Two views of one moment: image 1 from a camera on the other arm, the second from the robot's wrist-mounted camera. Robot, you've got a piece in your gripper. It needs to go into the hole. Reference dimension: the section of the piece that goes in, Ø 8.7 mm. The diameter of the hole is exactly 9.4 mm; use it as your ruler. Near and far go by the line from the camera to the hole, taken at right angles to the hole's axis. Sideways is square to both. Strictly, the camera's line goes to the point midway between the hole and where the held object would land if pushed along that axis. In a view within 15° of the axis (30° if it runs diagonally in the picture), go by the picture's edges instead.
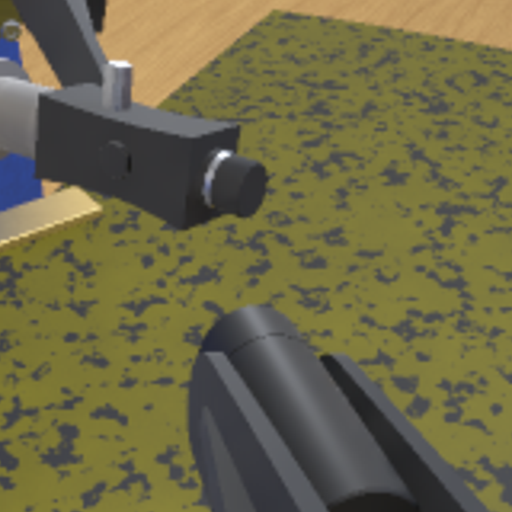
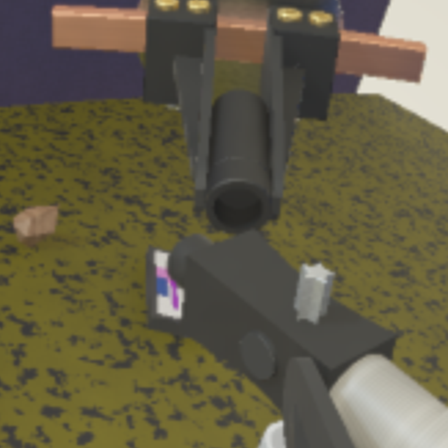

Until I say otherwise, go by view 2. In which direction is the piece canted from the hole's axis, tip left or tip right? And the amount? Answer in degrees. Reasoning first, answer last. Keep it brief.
Tip at [187, 257]
30 mm back along its center line: [319, 363]
If it were straight, that would be at [173, 389]
The difference has a component of 146.1 px right
At about 7.36 px/mm, that's 146.1 / 7.36 = 19.9 mm
Its rear end leans asin(19.9 / 30) = 42° that way, so its tip points left
So: left, 42 degrees
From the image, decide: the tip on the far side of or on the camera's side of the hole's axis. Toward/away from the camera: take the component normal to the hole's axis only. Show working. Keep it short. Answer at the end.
View 2: tip at [187, 257], hole at [238, 208]
View 1: tip at [253, 191], hole at [248, 353]
Let g be the gap along the axis, d the offset away from view 2's camera, and s the offset to the right in view 2
s ≈ -8.3 mm
In view 2 it looks 7.8 mm out along the axis: 0.54 g + 0.84 d + 0.04 s = 7.8
In view 1 it looks 19.5 mm out along the axis: 0.53 g - 0.66 d + 0.53 s = 19.5
Solving: g = 31.7 mm, d = -10.7 mm
So: camera's side
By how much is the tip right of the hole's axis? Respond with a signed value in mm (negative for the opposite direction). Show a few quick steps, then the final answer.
Tip at [187, 257], hole at [238, 208]
Gap along the axis ≈ 31.9 mm
Pushed straight in, it lands at [196, 156]
Its miss has a component of 44.6 px left
Scale that way ≈ 5.35 px/mm
Offset = 44.6 / 5.35 = 8.3 mm
So: -8.3
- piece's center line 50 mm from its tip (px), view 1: [5, 113]
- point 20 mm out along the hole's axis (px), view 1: [208, 288]
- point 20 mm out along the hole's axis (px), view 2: [236, 270]
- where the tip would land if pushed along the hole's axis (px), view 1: [329, 275]
